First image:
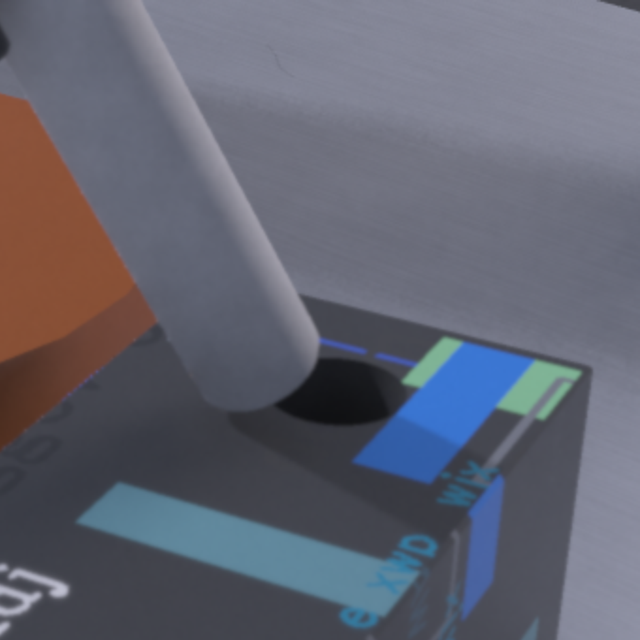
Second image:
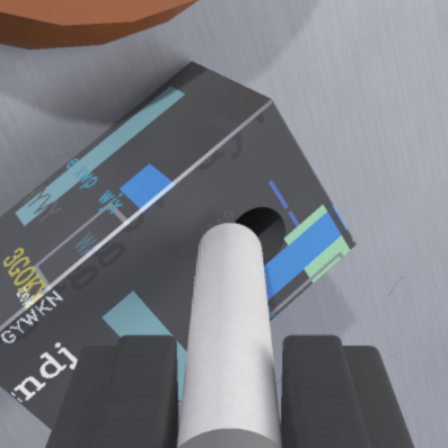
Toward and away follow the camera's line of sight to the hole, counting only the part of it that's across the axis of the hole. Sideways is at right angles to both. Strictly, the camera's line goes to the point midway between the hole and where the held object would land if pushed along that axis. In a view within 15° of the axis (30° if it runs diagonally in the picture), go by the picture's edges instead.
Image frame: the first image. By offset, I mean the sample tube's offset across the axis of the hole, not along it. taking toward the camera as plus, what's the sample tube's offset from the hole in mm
+4 mm
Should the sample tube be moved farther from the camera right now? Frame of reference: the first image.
Yes
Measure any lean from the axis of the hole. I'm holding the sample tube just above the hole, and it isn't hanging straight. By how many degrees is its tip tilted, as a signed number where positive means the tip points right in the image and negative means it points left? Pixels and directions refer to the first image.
25°
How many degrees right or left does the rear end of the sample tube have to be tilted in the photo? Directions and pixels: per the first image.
25° right.
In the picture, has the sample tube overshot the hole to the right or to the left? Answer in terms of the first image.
It has overshot to the left.
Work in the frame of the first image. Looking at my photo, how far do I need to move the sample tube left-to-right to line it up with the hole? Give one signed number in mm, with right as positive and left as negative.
+7 mm
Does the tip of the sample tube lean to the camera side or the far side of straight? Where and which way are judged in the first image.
It leans to the far side, by 12°.
